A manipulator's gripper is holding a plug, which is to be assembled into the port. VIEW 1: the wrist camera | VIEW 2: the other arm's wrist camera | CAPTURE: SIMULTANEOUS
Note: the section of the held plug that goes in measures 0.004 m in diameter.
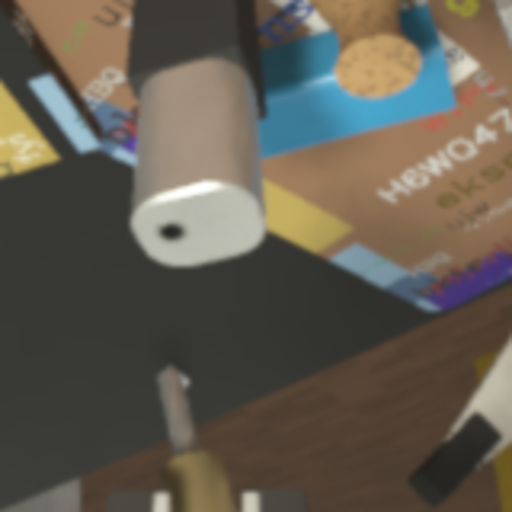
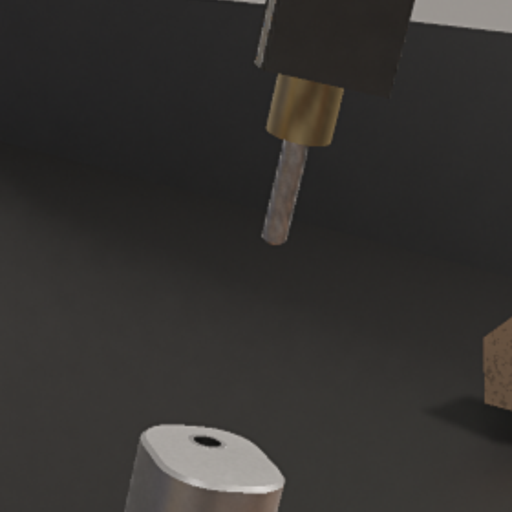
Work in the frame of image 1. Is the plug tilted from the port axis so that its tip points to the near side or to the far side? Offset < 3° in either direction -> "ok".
ok
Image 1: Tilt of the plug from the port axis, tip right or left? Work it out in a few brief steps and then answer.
Tip at [168, 373]
20 mm back along its center line: [193, 478]
If it were straight, that would be at [166, 480]
The difference has a component of 26.8 px right
At about 6.4 px/mm, that's 26.8 / 6.4 = 4.2 mm
Its back end leans asin(4.2 / 20) = 12° that way, so its tip points left
=> left
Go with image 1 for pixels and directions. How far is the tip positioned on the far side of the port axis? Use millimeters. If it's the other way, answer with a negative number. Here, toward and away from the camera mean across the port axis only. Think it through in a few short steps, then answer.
Image 1: tip at [168, 373], port at [172, 231]
Image 2: tip at [273, 241], port at [207, 441]
Let g be the gap along the axis, d the offset away from image 1's camera, and s the offset to the right in image 1
s ≈ -0.2 mm
In image 1 it looks 23.7 mm out along the axis: 0.74 g + 0.68 d = 23.7
In image 2 it looks 3.2 mm across the axis (right is positive): -1.0 d + 0.04 s = 3.2
Solving: g = 35.0 mm, d = -3.2 mm
=> -3.2
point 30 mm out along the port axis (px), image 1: [169, 359]
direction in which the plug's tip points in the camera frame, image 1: [-0.21, -0.81, 0.55]
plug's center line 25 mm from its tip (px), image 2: [308, 90]
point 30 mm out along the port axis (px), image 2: [246, 267]
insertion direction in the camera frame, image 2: [-0.22, 0.95, 0.20]
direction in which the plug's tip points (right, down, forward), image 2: [-0.21, 0.89, 0.40]
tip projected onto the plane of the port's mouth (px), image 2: [226, 445]
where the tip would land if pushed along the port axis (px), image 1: [171, 220]
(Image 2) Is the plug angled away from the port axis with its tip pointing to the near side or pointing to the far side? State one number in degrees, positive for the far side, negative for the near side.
12
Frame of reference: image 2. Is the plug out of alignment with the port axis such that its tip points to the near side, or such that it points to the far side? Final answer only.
far side
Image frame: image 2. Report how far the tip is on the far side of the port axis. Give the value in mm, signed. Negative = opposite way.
0.3
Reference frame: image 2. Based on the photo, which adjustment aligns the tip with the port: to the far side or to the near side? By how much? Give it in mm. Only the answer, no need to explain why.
near side, 0.3 mm
